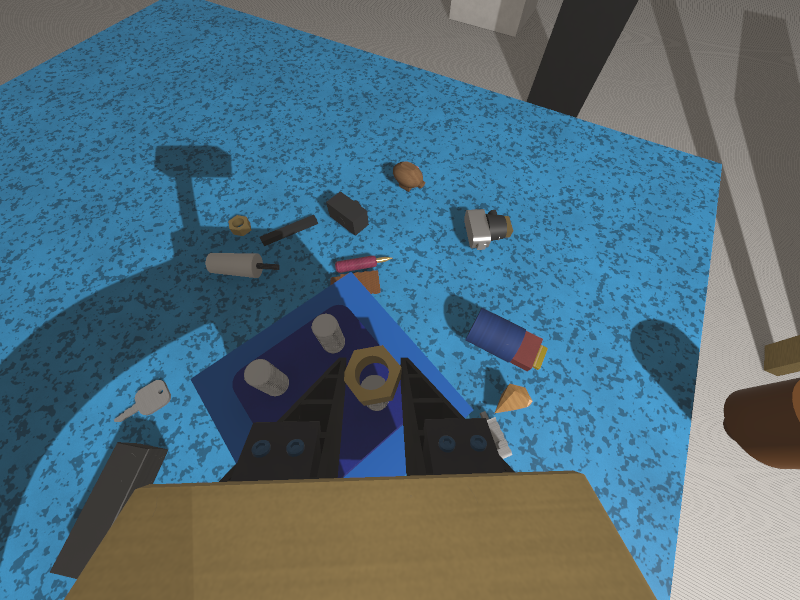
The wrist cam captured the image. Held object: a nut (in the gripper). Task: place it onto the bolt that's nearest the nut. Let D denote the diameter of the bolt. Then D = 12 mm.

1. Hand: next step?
Tilt the nut's tail end 4° right, pivoting on its leading end. Shift the nut 0.1 cm left and 0.2 cm down in the image. Then guide it straight on.
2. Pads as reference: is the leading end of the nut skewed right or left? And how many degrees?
8° right
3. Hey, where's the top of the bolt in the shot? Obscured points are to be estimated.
(373, 388)
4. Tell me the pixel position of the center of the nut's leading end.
(375, 378)
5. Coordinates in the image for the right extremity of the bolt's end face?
(387, 388)
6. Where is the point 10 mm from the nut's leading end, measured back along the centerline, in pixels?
(371, 372)
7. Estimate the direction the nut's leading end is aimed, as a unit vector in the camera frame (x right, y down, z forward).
[0.06, 0.44, 0.90]
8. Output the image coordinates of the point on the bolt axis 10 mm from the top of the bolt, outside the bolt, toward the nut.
(372, 383)
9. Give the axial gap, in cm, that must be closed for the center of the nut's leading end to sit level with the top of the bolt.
Hard to tell when looking along the axis: about 0 to 1.4 cm. A side view would help.
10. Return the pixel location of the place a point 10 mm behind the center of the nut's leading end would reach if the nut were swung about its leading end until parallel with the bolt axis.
(373, 372)
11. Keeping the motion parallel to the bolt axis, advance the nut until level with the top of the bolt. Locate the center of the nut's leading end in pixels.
(376, 382)
